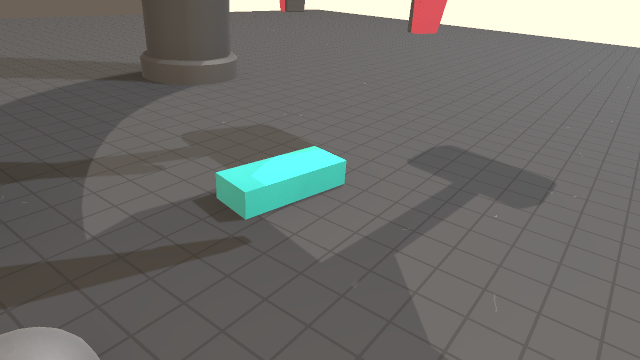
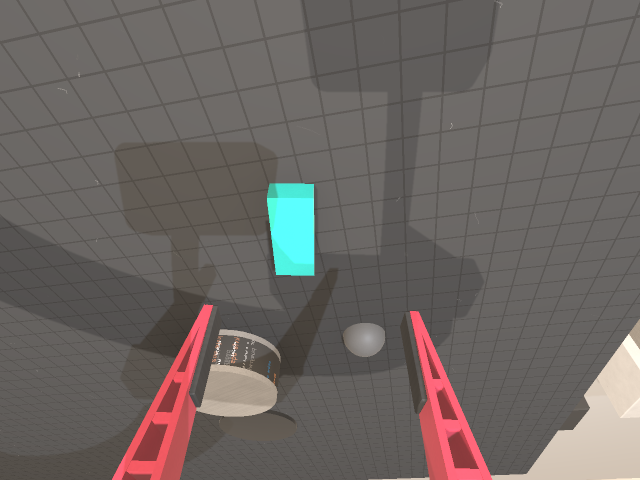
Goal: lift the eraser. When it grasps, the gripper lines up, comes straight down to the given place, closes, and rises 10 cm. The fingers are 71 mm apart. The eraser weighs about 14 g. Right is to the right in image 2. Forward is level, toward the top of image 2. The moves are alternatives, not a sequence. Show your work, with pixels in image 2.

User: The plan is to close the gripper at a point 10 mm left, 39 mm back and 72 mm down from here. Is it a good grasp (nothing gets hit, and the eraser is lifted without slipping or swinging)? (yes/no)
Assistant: Open fingertips: (241, 252) and (358, 256)
Their height above the table: 7 mm
Way in: clear.
The fingers overlap it by 6 mm from their tips.
Width at the pads: 23 mm
Once gripped, the pads press on it head-on.
Weight: about 14 g
Center of mass: (293, 232), 18 mm horizontally from the middle of where it's gripped
The pads can hold that.
Answer: yes

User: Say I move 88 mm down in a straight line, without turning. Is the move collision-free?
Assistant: Path of the gripper's tip: (311, 316) to (316, 185)
Height above the table: 78 mm to -10 mm
After 79 mm, a finger hits the table at (384, 190).
Answer: No.
